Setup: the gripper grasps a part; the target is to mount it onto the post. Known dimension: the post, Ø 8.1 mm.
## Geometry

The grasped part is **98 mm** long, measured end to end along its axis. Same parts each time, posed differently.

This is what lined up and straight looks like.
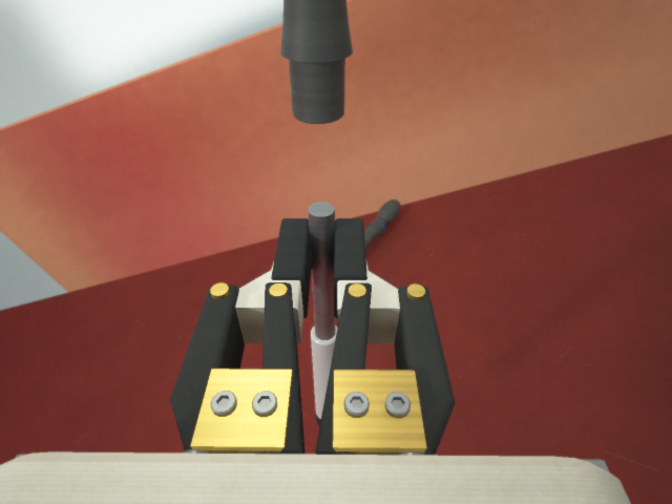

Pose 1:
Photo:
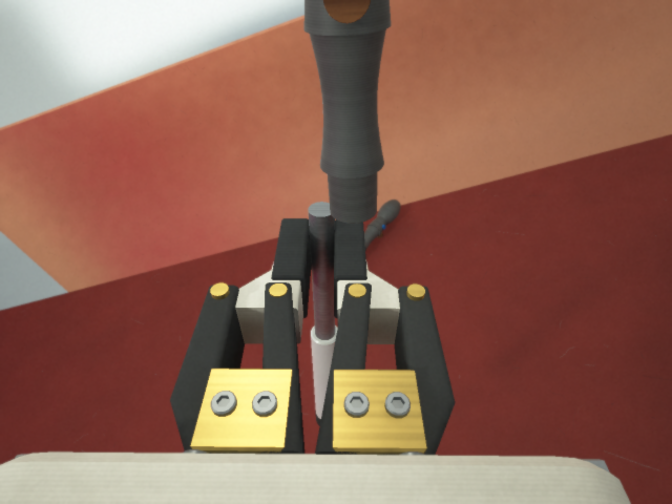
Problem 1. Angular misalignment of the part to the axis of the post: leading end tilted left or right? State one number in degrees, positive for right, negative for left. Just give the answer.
3

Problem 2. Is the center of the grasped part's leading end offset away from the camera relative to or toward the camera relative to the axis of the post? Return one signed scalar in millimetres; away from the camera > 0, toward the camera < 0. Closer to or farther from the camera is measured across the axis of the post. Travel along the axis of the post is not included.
-6.8

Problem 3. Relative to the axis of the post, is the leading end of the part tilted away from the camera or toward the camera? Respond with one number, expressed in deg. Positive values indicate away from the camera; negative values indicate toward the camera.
-3

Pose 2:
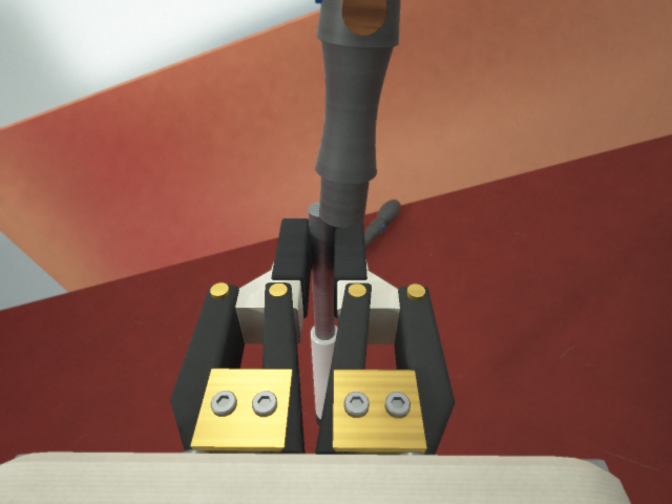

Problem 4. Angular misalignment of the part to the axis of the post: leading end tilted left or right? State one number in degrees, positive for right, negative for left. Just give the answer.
-4

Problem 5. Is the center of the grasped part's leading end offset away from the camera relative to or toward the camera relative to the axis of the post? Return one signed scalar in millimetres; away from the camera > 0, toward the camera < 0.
-5.0

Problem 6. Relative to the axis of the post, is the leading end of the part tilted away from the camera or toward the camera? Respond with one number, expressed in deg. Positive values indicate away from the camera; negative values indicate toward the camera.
-4

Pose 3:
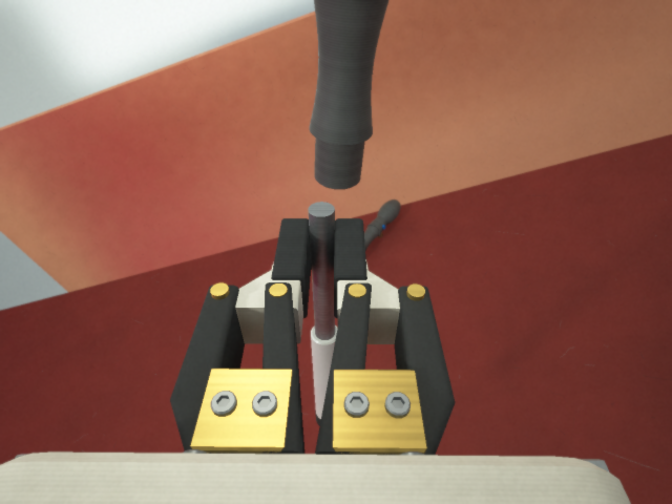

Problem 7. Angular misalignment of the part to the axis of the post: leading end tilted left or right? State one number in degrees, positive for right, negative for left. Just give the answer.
-4

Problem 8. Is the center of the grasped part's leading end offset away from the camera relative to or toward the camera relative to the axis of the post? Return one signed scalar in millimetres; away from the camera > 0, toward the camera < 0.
0.8

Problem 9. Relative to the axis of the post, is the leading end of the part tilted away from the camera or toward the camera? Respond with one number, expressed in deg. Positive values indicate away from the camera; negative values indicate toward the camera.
2

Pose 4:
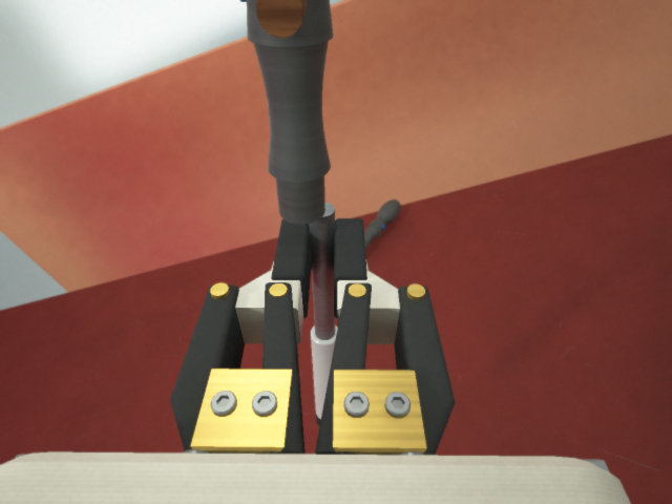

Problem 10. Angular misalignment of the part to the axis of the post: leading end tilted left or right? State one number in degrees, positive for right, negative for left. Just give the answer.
0

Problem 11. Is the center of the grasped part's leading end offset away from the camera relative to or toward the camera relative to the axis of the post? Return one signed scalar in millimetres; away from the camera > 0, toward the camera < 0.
-3.8

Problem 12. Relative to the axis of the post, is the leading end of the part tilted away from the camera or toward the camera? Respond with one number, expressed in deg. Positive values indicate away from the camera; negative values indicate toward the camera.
0

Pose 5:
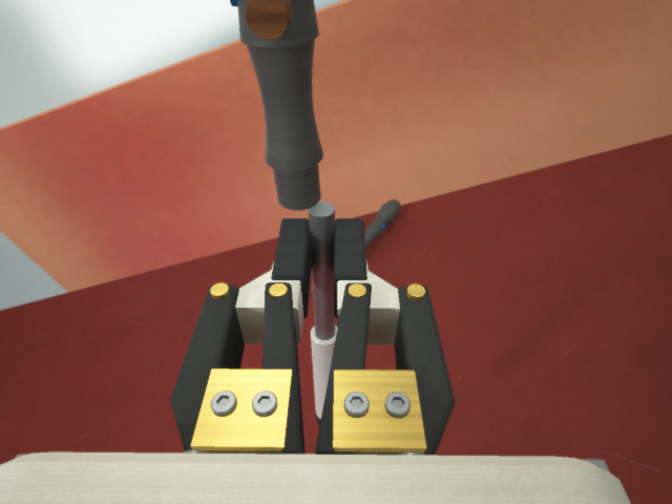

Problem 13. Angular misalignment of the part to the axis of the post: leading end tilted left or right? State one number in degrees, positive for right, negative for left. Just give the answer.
2

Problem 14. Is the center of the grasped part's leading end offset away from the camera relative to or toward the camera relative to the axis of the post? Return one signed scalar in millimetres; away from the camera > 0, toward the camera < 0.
5.8

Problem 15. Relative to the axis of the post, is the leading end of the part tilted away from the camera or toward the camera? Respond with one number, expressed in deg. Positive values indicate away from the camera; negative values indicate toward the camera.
1

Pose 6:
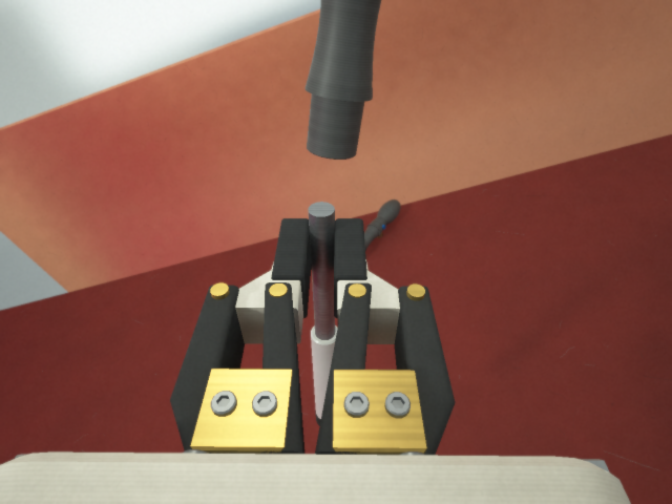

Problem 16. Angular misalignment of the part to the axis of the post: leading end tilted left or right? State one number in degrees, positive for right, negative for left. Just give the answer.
-8

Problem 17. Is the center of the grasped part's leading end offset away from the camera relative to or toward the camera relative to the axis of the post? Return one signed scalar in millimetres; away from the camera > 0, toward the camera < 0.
-2.8

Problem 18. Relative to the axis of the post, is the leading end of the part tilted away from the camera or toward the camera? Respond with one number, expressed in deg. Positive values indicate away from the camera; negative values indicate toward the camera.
-9

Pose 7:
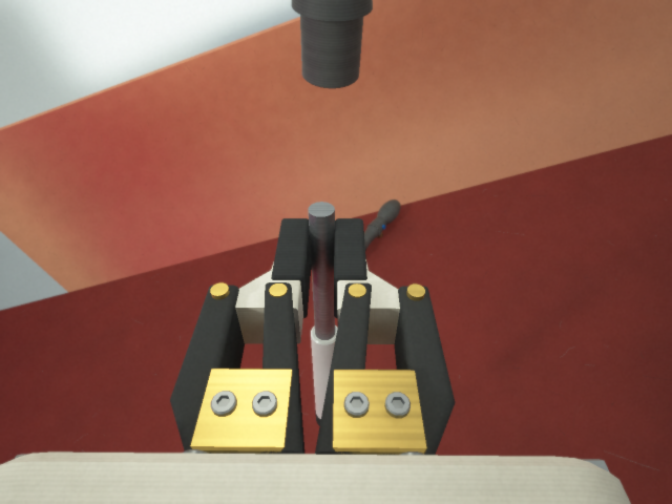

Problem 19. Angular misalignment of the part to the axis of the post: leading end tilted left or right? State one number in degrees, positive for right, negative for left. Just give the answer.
-2

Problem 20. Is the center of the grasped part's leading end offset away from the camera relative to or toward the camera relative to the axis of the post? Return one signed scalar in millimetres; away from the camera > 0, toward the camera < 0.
-3.1

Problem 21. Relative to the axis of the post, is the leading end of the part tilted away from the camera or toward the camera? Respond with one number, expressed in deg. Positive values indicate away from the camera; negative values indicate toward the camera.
9
